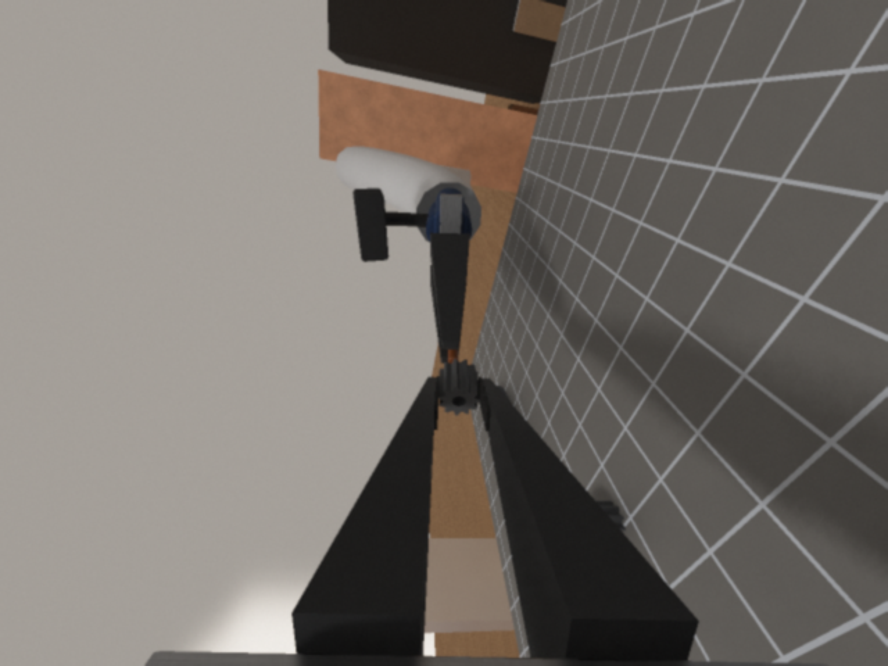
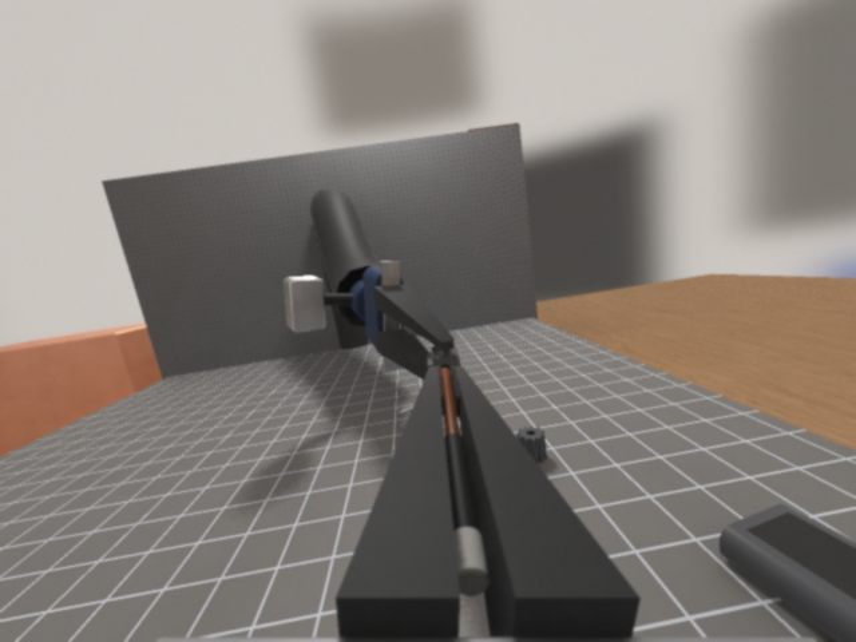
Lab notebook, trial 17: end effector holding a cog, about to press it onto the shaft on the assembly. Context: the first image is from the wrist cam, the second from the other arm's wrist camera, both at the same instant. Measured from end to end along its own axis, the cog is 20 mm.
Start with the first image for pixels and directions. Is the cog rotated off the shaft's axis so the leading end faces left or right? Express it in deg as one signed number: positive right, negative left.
0
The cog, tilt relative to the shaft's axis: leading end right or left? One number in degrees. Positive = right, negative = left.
0
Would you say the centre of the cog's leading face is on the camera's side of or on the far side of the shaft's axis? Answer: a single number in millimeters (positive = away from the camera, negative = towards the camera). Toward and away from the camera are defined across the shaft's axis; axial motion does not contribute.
0
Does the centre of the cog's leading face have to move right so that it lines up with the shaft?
no
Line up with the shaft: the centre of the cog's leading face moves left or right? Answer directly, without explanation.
left
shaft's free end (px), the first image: [453, 361]
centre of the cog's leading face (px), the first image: [458, 372]
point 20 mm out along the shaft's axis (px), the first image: [454, 388]
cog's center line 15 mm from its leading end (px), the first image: [458, 394]
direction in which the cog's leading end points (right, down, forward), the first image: [0.02, -0.59, 0.81]
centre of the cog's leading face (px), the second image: [444, 369]
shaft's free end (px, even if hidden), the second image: [445, 371]
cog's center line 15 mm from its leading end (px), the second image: [443, 360]
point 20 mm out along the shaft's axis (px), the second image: [443, 358]
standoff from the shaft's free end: 9 mm
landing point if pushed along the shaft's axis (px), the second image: [445, 375]
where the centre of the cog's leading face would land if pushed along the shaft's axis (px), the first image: [457, 362]
